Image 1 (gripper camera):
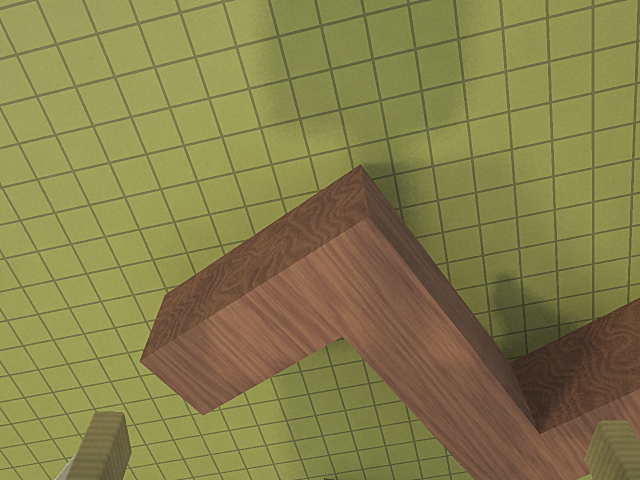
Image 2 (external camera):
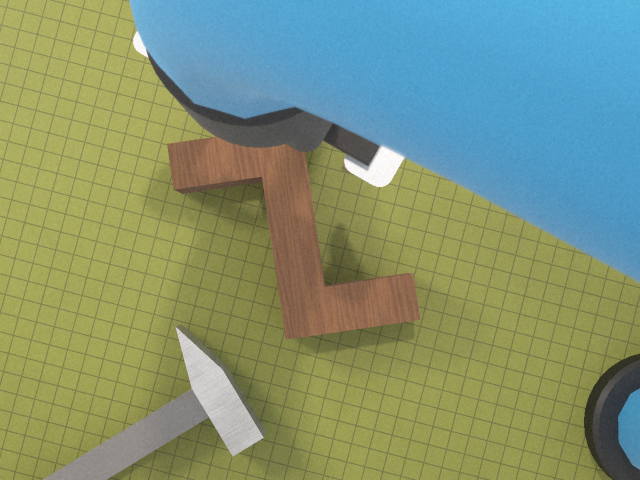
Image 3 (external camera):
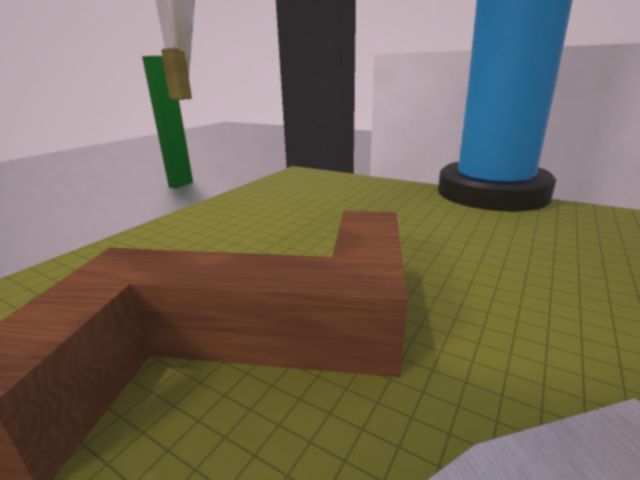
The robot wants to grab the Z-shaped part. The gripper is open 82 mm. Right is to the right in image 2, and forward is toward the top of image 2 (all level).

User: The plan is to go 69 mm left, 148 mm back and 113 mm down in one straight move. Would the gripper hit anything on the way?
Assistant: Yes.
